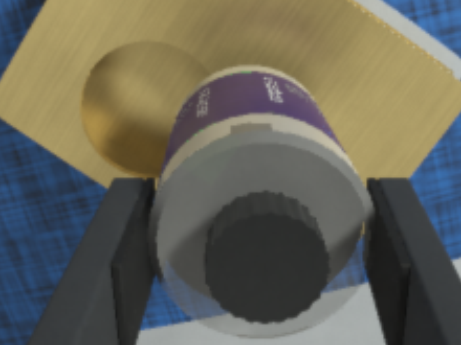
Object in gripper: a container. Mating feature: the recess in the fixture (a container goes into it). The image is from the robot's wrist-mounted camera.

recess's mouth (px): [149, 112]
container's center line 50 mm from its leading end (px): [256, 194]
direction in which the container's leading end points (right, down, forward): [-0.06, -0.18, 0.98]
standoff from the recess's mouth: 20.6 mm
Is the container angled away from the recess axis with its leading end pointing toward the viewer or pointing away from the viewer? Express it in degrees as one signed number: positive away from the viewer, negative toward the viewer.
4
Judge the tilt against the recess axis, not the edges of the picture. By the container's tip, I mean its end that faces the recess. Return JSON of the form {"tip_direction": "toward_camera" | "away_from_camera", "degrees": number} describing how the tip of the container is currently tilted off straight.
{"tip_direction": "away_from_camera", "degrees": 4}
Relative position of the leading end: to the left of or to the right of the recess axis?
right
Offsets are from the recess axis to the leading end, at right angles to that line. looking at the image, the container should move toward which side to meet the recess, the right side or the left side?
the left side
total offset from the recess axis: 34.5 mm
